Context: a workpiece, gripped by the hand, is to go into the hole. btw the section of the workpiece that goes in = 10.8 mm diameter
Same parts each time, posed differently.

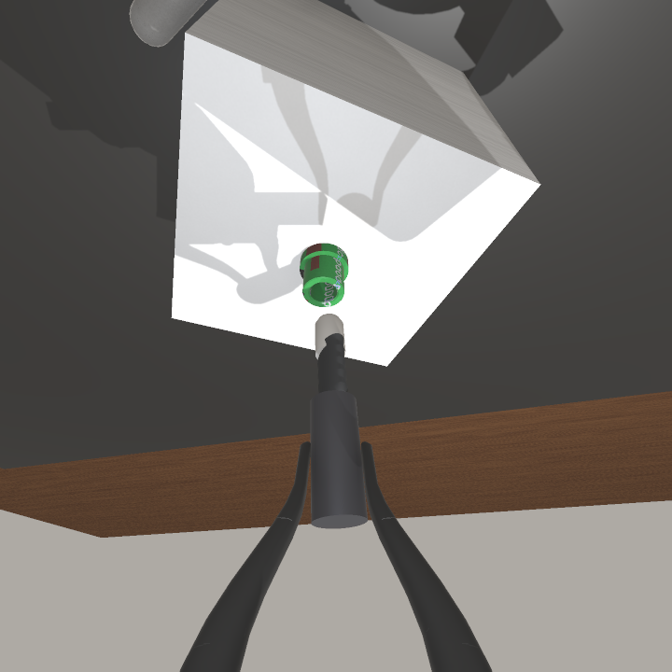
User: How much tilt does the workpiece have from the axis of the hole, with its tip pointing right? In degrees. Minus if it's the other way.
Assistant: -3
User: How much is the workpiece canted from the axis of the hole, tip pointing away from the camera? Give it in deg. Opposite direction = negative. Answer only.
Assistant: 0
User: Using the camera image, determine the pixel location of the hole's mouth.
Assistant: (323,293)
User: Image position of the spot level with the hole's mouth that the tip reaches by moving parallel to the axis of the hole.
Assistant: (329,294)

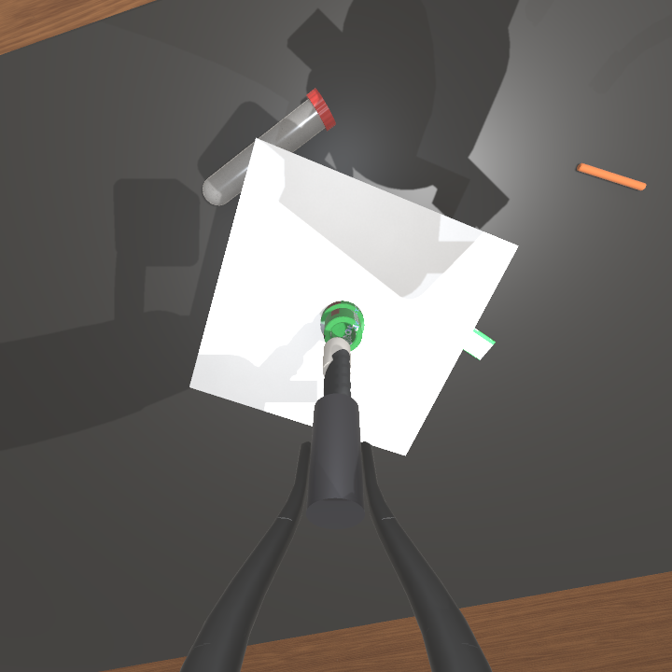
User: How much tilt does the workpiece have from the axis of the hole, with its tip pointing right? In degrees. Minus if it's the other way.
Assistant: 1
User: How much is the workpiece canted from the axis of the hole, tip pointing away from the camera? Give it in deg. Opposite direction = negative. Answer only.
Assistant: -15
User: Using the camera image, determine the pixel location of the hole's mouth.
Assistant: (343,335)
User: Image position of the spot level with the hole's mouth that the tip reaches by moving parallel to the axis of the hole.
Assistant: (337,335)

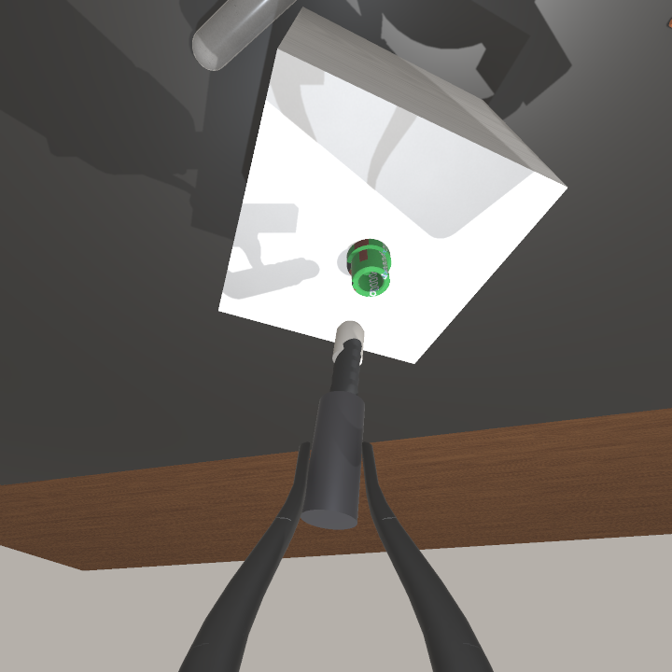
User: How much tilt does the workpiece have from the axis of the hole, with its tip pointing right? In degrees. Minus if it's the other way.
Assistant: 6
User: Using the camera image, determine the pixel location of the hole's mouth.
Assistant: (370,282)
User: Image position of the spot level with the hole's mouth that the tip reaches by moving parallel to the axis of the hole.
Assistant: (349,282)

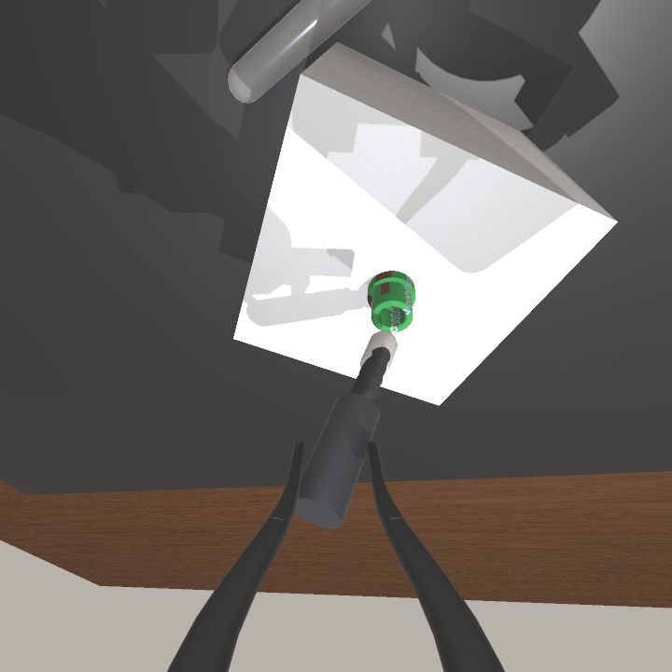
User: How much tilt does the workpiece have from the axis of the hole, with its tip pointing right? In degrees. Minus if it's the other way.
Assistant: 15
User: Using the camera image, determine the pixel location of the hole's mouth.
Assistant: (391,317)
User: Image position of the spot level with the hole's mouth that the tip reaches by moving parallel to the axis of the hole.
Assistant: (385,319)

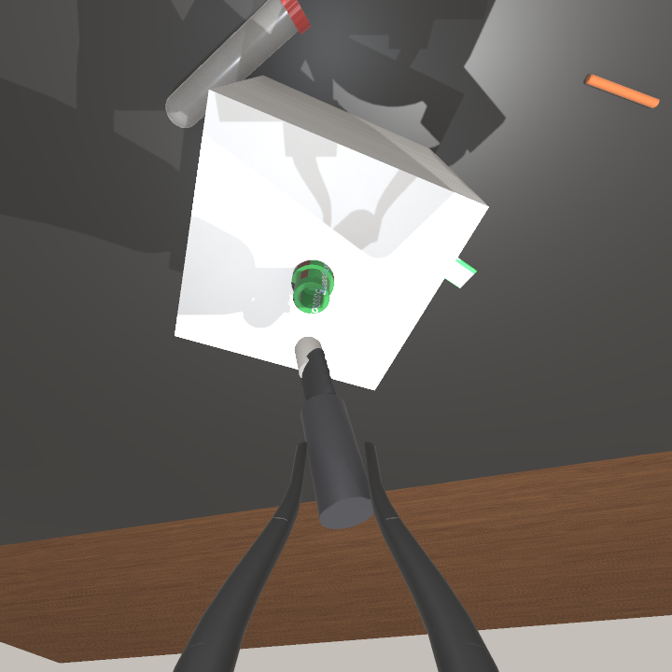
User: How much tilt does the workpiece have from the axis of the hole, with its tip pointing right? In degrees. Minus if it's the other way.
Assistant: -12
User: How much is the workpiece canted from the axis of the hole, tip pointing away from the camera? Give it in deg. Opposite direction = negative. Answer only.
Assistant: 2
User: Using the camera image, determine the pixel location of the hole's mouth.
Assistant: (311,299)
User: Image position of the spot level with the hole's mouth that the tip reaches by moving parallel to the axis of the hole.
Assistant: (311,304)

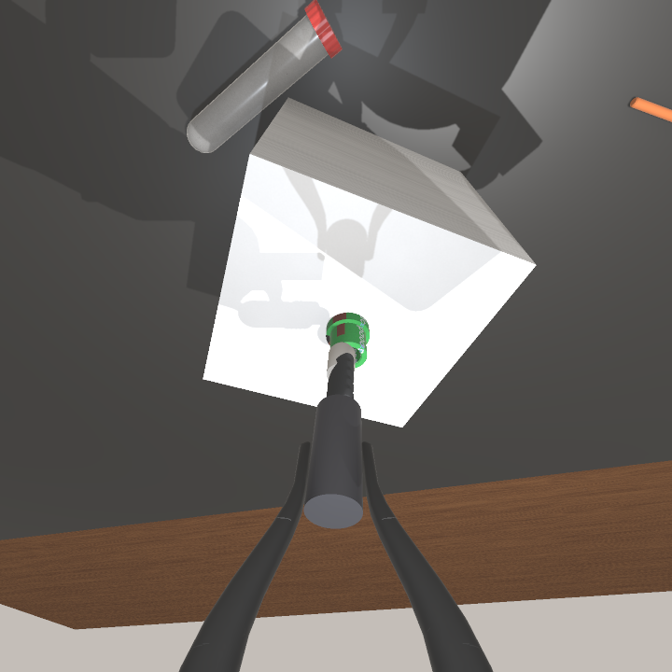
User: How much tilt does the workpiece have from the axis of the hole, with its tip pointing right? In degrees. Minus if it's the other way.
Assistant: 2
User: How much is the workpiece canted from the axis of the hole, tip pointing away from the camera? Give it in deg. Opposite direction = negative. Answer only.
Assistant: 8
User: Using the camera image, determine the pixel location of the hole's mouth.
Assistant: (348,356)
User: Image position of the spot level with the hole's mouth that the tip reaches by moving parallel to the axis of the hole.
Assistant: (341,336)

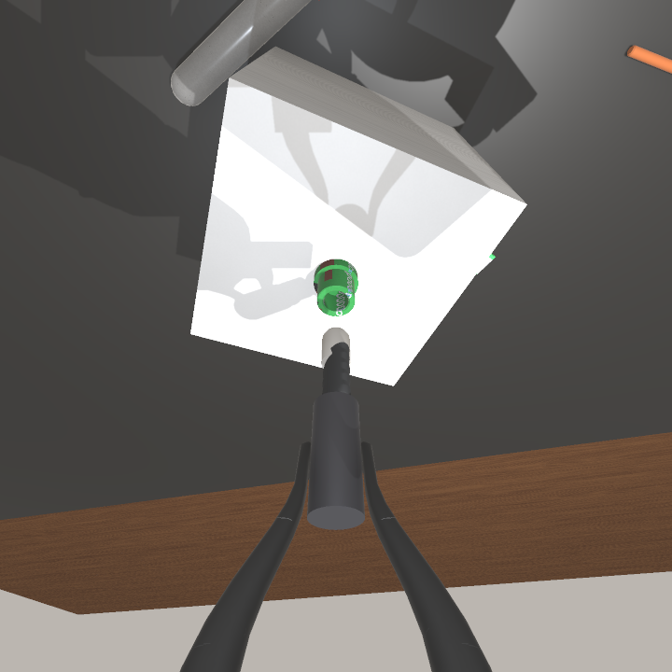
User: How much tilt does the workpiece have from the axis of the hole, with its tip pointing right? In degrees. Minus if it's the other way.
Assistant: 0
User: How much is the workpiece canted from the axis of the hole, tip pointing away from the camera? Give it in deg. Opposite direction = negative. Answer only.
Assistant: 0
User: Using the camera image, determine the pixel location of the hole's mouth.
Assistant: (336,302)
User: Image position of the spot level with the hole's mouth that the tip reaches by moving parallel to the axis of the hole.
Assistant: (336,302)

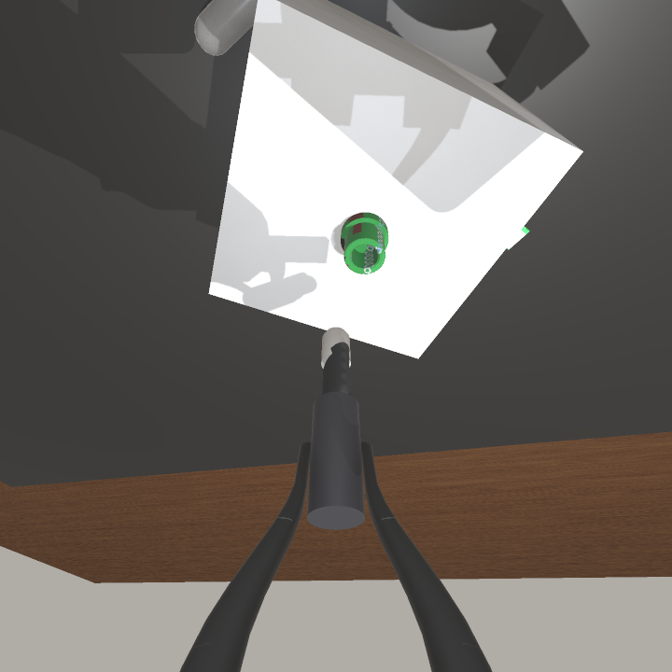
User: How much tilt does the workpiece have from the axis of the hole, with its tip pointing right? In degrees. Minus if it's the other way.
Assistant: -3
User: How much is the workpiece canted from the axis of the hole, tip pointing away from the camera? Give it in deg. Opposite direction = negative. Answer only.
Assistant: 2
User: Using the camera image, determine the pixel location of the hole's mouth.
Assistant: (364,257)
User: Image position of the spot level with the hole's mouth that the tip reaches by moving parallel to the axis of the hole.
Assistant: (338,295)
